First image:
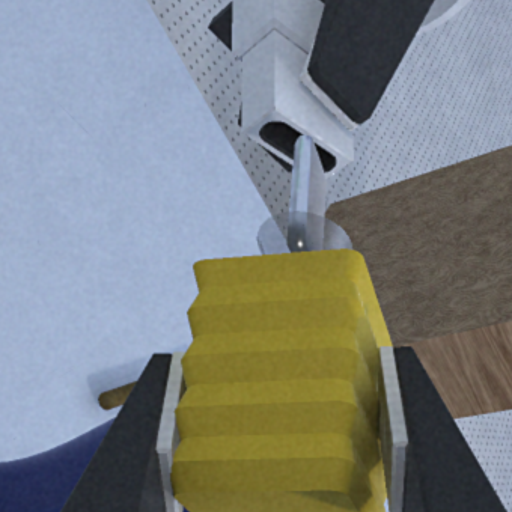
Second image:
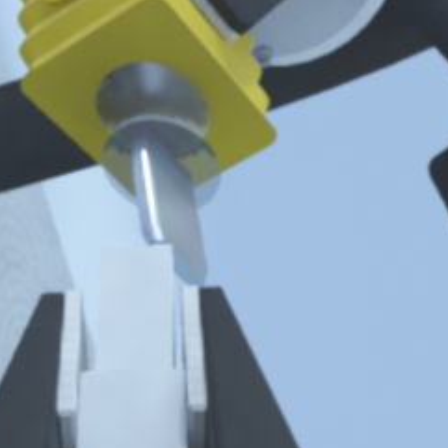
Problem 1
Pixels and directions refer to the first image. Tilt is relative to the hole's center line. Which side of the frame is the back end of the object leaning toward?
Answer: Left

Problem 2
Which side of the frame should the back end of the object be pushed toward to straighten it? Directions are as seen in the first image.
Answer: Right

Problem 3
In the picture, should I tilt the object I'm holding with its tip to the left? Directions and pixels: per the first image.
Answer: Yes

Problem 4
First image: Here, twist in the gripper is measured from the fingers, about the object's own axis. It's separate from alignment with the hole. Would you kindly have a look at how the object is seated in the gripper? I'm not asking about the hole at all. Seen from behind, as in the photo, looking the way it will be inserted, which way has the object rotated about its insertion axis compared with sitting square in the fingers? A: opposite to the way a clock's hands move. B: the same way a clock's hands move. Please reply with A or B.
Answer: A

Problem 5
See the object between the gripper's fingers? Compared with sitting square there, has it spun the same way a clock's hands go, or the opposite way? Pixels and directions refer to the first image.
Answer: It has spun the opposite way to a clock's hands, by 13°.

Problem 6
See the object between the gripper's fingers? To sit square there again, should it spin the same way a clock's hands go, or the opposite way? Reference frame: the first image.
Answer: It should spin the same way as a clock's hands, by 13°.

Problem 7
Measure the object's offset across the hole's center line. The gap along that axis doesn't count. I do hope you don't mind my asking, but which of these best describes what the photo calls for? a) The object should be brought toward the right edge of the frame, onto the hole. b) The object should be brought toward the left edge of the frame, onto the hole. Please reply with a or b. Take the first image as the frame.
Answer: b

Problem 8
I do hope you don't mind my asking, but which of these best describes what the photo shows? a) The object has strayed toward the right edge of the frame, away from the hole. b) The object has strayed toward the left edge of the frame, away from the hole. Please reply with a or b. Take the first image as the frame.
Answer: a

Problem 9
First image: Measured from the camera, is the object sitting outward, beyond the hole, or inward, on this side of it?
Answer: Inward

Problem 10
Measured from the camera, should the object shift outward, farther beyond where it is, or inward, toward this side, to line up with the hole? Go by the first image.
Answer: Outward

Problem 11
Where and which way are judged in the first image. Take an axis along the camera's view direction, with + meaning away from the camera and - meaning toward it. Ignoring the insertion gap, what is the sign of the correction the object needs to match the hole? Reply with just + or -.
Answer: +

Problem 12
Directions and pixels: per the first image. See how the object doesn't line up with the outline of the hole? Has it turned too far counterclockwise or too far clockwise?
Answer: clockwise

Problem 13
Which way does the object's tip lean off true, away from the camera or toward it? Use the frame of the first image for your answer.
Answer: Toward

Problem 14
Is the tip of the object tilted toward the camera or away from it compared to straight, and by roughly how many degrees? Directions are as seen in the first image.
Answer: Toward the camera, 4°
